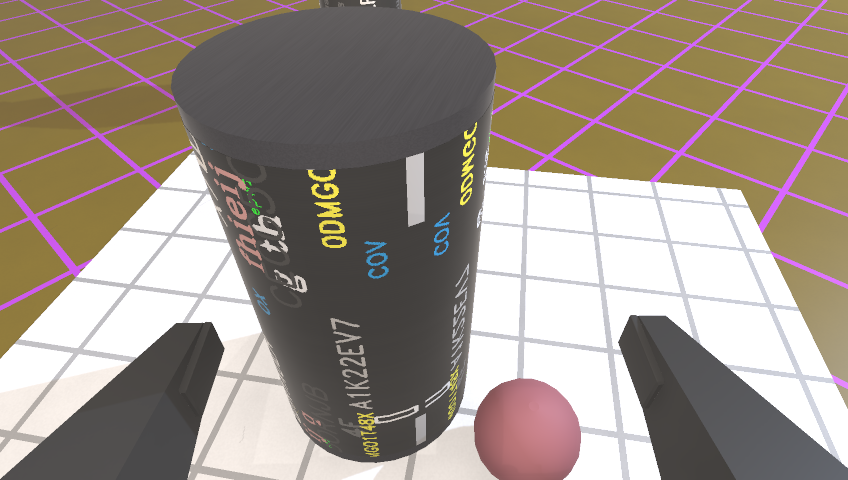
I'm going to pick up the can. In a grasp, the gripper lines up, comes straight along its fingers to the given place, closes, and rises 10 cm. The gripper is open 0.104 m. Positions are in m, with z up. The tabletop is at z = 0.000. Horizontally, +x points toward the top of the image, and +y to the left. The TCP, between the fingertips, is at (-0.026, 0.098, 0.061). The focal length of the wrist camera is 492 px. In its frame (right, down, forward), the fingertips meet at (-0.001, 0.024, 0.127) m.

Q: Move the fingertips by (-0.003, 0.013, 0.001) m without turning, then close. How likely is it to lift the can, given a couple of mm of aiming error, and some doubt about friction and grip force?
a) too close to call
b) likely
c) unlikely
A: c

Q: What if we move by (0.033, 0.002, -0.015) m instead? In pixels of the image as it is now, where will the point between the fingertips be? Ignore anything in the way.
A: (415, 276)

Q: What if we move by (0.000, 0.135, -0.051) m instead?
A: (13, 426)

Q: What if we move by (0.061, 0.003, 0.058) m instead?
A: (410, 14)
